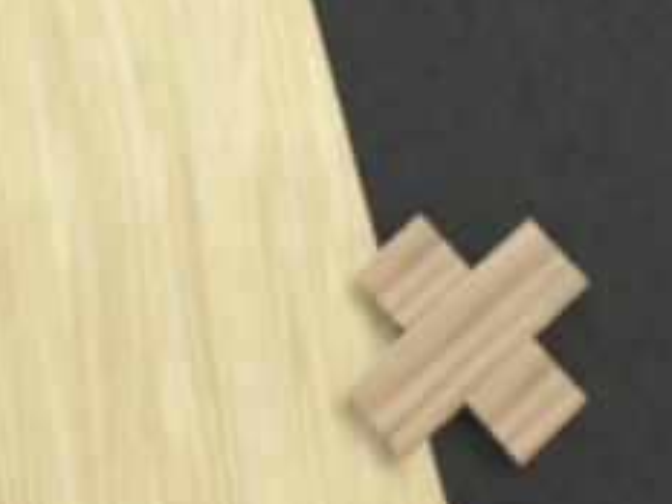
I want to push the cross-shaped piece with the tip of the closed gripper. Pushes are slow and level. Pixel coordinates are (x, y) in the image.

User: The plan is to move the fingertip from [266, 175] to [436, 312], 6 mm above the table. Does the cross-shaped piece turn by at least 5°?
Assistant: No
